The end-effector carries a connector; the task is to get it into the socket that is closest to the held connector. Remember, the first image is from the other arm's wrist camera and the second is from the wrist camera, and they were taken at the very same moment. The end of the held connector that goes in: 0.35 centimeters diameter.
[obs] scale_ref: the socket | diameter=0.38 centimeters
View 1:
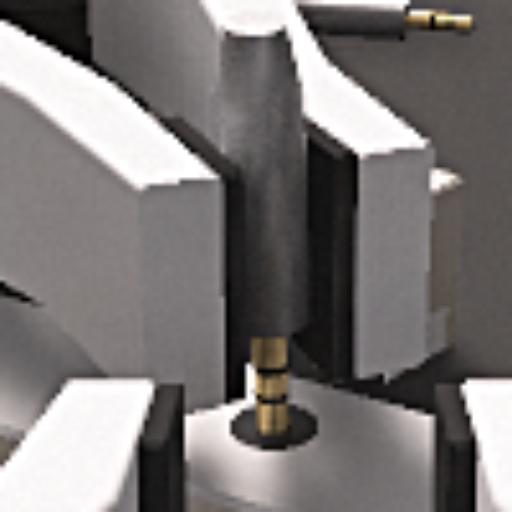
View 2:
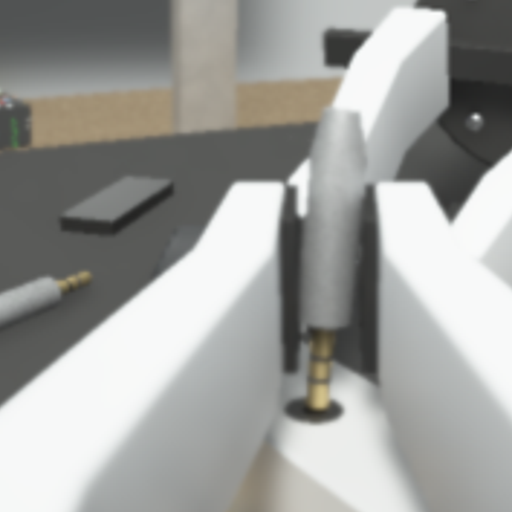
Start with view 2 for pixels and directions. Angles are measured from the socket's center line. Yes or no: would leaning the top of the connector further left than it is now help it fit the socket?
yes
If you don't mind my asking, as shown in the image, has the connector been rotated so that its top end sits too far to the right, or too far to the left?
Its top end sits 3° too far to the right.
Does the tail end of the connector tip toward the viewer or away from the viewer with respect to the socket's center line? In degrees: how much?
away, 4°
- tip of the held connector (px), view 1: (273, 427)
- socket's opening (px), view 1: (274, 426)
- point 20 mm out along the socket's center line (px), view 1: (271, 252)
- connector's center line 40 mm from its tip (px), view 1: (257, 69)
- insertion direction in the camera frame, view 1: [-0.03, 0.85, 0.53]
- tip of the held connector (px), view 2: (316, 406)
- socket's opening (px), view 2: (314, 410)
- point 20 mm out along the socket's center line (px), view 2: (316, 285)
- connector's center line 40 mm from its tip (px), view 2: (339, 141)
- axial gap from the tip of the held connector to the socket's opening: 0.3 mm
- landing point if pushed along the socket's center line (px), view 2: (316, 408)
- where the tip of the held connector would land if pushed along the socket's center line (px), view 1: (273, 430)
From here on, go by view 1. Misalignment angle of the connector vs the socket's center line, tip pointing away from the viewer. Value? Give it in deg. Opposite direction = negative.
5
